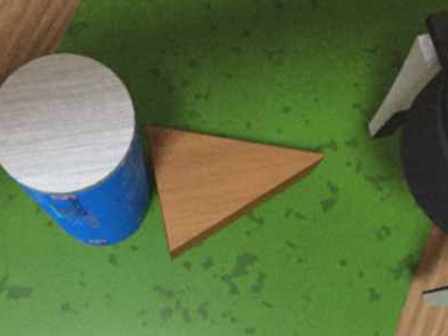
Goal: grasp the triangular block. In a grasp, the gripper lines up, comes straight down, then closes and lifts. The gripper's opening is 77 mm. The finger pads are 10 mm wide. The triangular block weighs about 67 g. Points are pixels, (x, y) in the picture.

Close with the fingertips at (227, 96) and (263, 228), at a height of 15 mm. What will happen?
It's held firmly, and lifts cleanly.
